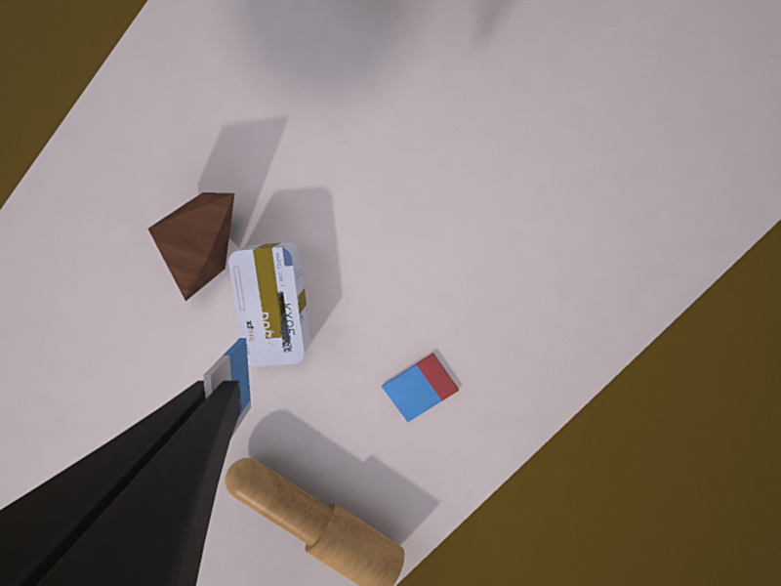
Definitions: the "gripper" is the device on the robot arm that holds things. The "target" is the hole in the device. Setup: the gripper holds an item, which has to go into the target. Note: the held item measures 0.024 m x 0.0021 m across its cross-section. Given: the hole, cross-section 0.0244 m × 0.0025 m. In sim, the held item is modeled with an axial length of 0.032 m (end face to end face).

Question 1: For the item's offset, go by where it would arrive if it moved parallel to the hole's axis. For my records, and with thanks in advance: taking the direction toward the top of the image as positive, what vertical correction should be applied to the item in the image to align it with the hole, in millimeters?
-1.0 mm
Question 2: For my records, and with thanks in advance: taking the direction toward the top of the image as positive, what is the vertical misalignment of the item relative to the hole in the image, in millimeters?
+1.0 mm
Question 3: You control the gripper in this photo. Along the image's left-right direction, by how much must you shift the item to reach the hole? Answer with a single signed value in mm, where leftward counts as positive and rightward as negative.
+2.9 mm
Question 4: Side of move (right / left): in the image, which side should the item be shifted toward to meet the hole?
Left
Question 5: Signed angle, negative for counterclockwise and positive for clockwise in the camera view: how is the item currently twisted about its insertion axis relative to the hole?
5°
